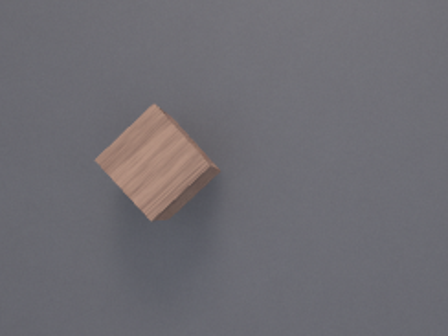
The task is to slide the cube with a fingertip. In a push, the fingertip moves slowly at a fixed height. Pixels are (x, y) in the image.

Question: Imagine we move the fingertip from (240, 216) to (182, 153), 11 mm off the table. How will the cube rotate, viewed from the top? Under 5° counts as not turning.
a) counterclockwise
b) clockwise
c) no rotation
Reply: a
